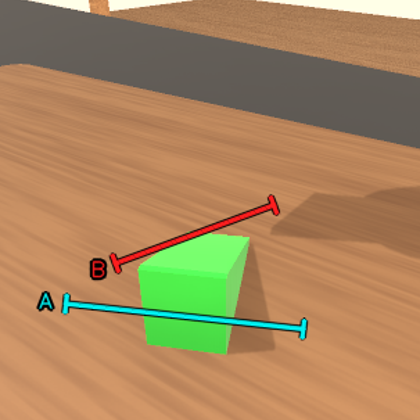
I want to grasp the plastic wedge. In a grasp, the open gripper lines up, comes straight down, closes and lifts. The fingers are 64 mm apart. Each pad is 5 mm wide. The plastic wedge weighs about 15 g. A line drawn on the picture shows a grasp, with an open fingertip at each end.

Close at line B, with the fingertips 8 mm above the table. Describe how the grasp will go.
A finger catches its edge, and pushes it aside.
